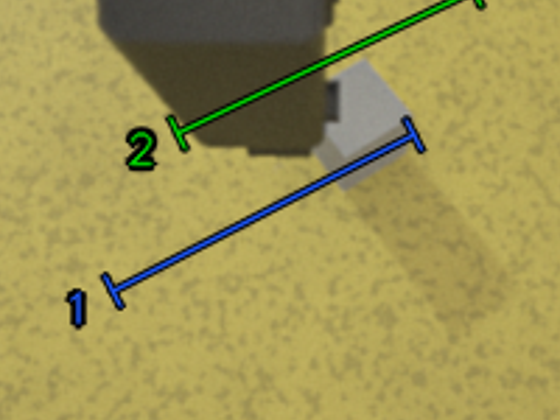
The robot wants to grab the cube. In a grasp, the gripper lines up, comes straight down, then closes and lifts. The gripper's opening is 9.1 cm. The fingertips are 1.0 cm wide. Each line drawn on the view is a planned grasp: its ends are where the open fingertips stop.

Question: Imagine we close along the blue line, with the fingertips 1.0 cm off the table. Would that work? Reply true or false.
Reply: false
